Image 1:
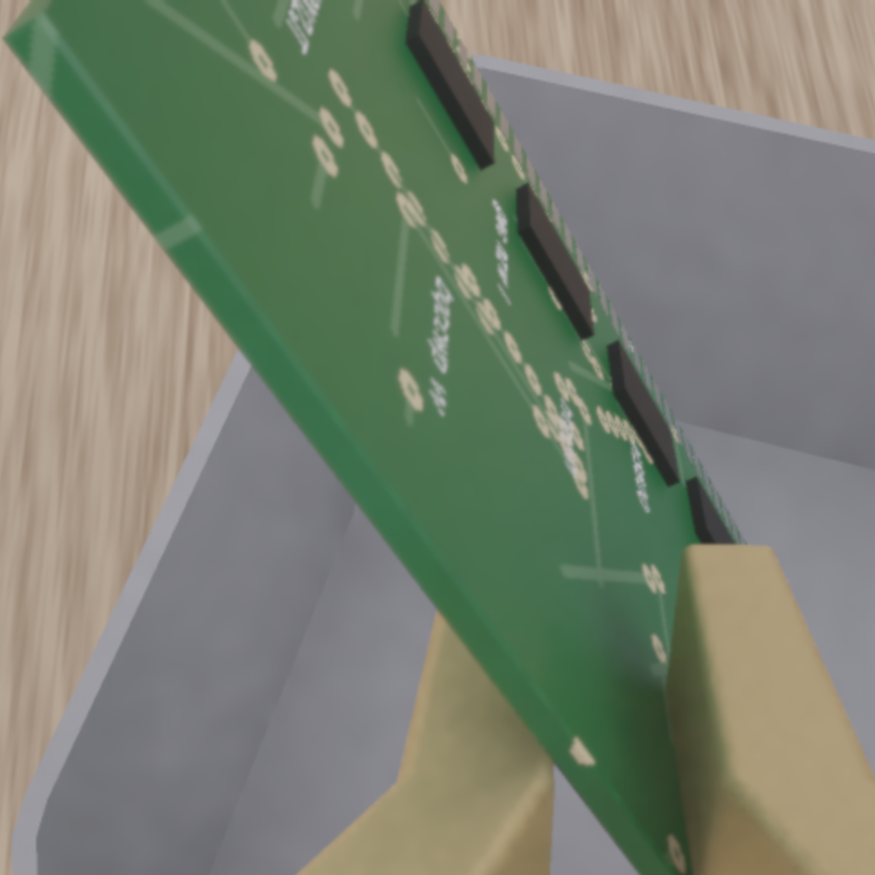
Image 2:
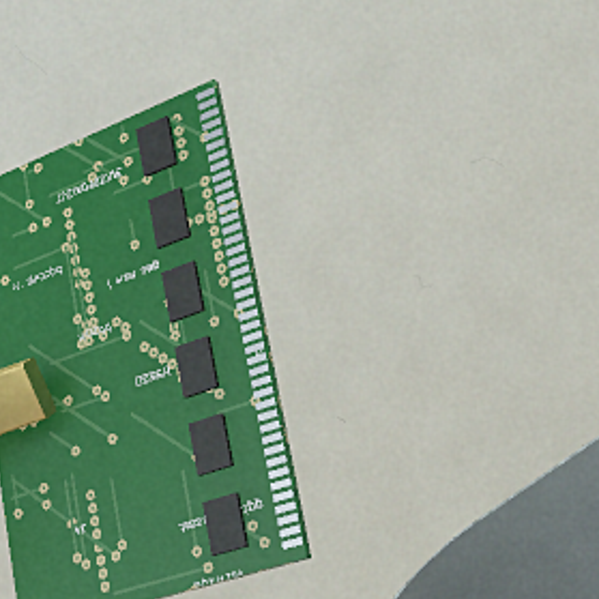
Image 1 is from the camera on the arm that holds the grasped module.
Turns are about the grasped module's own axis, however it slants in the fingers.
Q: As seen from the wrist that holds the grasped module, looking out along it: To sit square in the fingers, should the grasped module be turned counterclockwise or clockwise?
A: clockwise
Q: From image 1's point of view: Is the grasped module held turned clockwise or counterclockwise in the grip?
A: counterclockwise
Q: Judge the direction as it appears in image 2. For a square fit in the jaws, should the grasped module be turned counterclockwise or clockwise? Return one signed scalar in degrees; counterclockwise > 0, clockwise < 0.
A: 30
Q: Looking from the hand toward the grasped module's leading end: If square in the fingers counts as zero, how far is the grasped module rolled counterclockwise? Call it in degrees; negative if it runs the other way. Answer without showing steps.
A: 30
